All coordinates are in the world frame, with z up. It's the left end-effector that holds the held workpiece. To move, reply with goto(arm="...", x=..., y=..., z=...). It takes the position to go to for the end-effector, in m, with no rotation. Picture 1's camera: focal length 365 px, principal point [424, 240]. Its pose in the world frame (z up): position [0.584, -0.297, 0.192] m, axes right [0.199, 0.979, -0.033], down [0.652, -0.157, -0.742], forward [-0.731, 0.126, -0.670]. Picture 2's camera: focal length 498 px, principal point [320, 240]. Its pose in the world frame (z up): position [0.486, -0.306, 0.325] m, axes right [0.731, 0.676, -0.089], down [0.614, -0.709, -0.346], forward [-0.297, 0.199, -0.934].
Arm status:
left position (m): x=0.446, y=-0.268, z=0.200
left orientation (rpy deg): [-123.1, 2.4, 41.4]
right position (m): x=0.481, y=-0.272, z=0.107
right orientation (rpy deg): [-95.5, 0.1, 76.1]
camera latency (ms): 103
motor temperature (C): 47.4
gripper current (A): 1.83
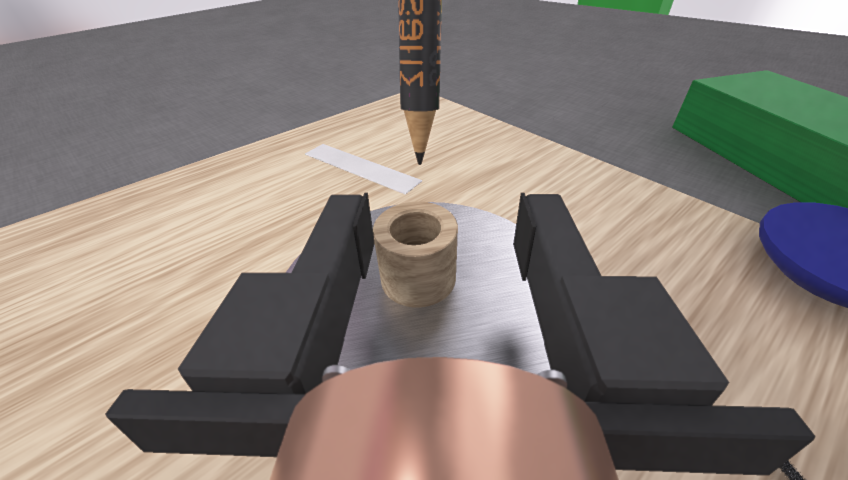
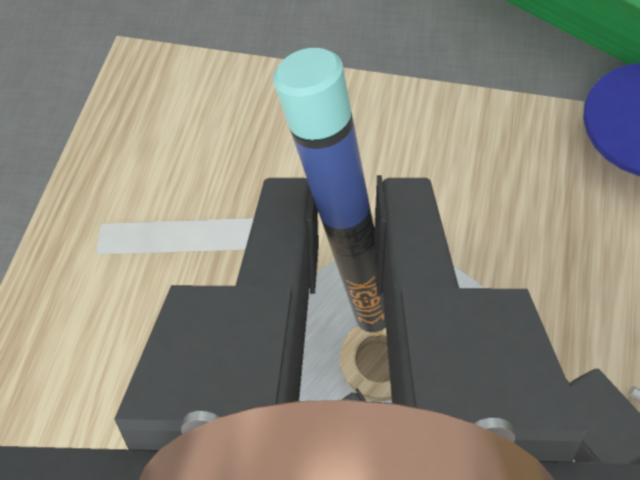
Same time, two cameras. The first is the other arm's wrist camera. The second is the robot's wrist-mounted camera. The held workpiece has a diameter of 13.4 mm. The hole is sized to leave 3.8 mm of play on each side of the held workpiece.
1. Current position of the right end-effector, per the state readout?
x=0.481, y=-0.272, z=0.107
